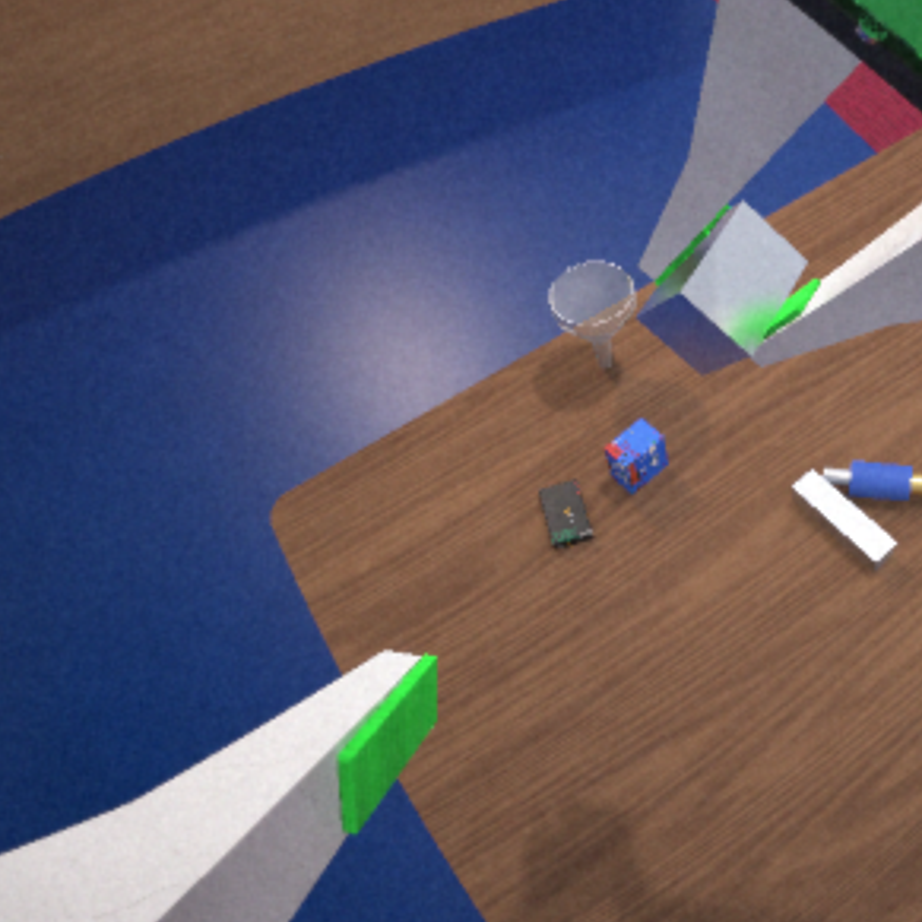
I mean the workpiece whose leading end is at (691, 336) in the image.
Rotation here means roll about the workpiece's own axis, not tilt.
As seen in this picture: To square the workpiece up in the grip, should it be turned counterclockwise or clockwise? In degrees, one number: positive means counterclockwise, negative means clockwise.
+8
